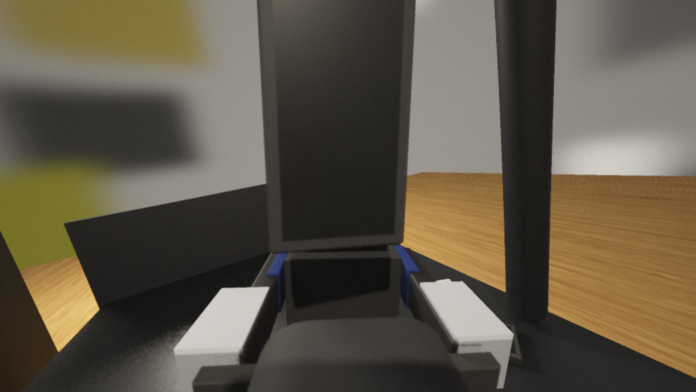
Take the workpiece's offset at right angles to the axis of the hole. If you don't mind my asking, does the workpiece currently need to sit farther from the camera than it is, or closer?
farther
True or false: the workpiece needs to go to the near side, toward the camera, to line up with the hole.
False
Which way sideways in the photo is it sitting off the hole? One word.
left
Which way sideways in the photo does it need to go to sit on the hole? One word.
right
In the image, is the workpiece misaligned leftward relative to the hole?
Yes
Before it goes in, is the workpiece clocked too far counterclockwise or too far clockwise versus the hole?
counterclockwise
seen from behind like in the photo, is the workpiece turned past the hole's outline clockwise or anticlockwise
anticlockwise
